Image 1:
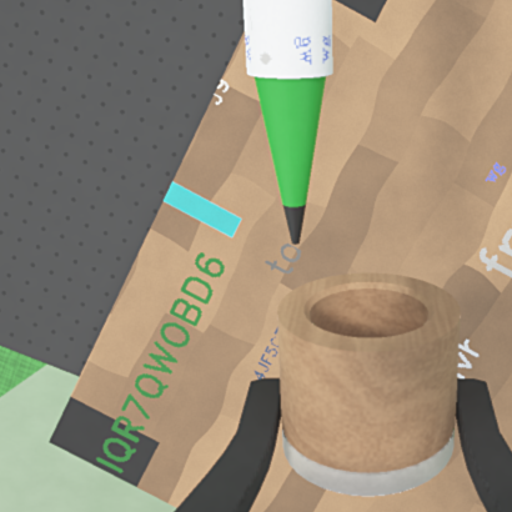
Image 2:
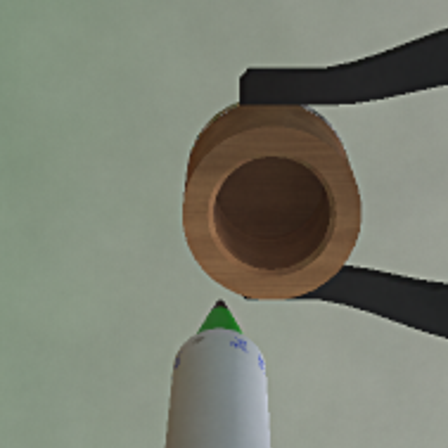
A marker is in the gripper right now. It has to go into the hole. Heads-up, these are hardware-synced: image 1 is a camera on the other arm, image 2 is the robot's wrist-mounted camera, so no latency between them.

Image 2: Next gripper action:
Move the marker 10.9 mm to the right and 14.6 mm nearer to the camera. Then guide it straight in.
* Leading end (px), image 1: (295, 243)
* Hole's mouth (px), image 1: (369, 307)
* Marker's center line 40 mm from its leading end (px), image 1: (289, 42)
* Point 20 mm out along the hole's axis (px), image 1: (369, 210)
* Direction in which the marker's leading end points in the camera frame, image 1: [-0.01, 0.95, 0.32]
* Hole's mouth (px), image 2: (271, 215)
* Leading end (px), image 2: (220, 303)
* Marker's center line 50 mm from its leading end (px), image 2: (218, 410)
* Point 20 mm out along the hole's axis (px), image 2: (275, 246)
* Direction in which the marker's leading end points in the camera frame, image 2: [0.00, -0.39, 0.92]
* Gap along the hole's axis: 9.8 mm
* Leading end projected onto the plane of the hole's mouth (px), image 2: (220, 287)
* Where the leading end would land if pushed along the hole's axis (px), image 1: (297, 286)
